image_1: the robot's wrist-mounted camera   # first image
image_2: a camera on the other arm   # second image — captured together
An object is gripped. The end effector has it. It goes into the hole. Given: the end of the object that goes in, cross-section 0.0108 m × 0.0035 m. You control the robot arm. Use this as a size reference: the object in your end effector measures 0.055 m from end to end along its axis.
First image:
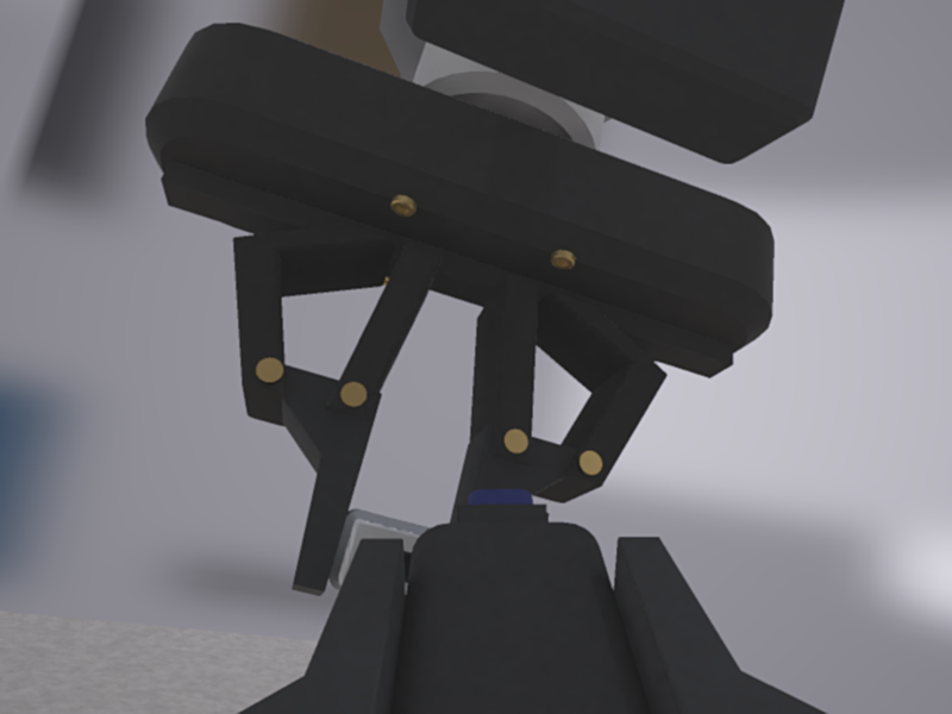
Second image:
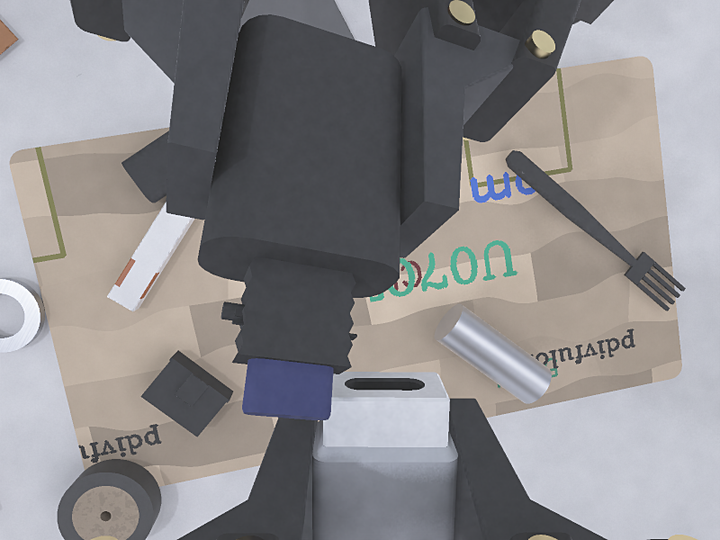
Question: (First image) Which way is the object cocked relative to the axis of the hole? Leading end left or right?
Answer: right
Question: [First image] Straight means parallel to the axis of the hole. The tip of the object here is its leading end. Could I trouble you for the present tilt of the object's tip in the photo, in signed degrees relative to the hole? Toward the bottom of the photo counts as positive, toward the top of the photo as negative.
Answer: -31°
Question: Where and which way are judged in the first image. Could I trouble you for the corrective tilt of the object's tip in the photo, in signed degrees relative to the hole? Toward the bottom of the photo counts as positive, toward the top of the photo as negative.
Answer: +31°
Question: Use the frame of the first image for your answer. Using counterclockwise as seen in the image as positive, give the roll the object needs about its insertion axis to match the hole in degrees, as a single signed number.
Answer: -18
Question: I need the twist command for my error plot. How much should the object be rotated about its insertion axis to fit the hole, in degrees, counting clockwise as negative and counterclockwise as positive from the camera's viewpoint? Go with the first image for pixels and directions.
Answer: -18°
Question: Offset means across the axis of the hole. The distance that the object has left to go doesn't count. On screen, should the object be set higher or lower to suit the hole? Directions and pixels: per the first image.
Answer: lower
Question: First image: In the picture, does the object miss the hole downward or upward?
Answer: It misses upward in the picture.
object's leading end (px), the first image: (500,498)
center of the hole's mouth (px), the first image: (402,565)
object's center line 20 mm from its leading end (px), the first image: (506,573)
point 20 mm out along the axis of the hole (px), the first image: (418,580)
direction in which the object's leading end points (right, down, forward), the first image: [-0.02, -0.32, 0.95]
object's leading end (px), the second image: (286,416)
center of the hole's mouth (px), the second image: (384,383)
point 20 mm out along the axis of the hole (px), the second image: (387,250)
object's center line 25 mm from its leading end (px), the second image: (304,230)
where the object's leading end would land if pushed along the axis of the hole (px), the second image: (286,429)
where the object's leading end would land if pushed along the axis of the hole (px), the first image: (497,498)
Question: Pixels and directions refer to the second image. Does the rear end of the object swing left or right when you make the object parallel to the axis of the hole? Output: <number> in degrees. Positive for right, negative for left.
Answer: -3
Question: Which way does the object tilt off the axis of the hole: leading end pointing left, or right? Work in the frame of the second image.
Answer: left
